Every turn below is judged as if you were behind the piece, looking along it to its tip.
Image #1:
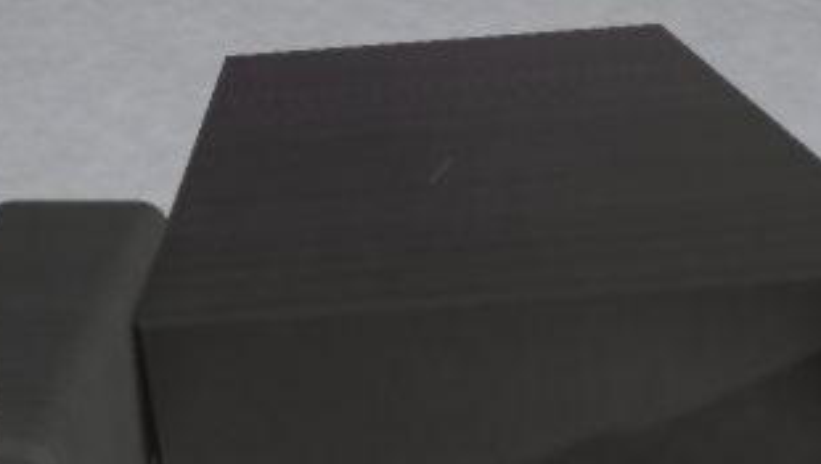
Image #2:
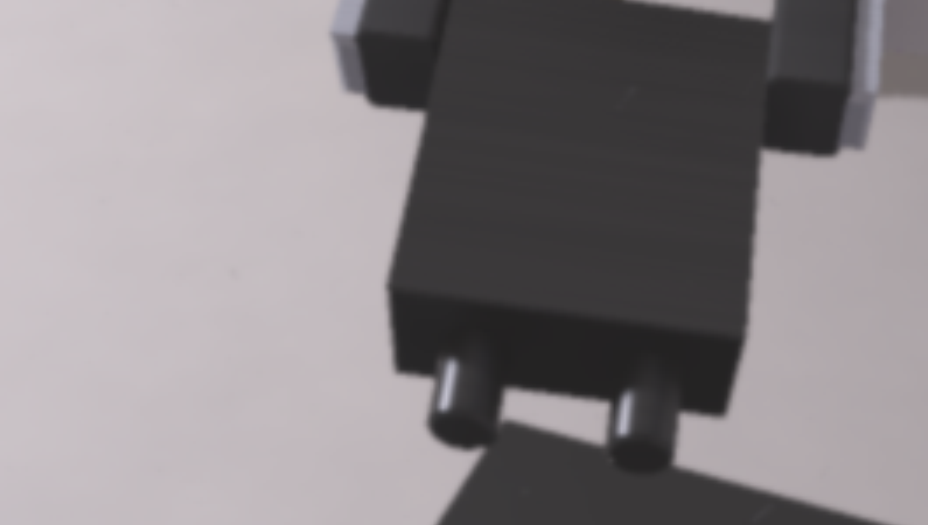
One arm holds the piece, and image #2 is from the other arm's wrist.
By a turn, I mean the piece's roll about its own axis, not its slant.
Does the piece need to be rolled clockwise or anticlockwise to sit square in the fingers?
Clockwise

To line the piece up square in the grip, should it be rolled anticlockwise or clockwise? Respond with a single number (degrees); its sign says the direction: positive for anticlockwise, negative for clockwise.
-4
